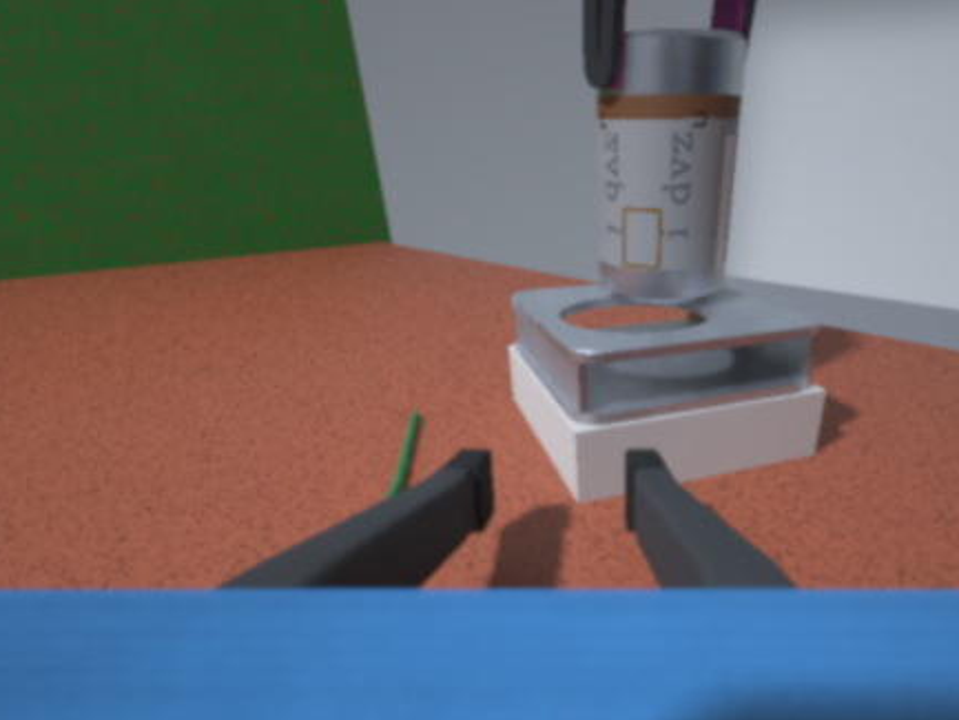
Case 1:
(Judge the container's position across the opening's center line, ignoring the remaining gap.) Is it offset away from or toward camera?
Away
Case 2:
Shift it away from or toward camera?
Toward
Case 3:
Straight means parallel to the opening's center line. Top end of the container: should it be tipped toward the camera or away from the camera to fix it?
away
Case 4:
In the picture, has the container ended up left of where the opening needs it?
No
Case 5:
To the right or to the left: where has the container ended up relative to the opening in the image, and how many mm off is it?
To the right, 10.4 mm
